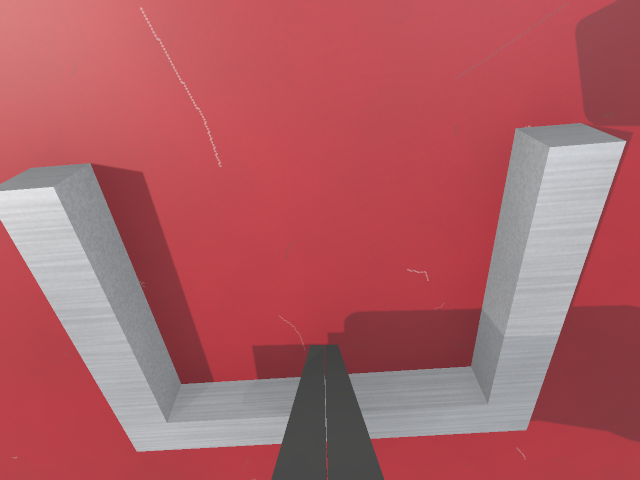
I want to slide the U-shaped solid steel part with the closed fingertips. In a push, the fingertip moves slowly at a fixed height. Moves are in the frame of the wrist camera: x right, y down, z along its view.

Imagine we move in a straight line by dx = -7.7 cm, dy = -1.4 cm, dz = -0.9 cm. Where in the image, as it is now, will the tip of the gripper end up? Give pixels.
(58, 313)

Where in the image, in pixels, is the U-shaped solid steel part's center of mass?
(320, 353)

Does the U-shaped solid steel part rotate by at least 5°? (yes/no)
no
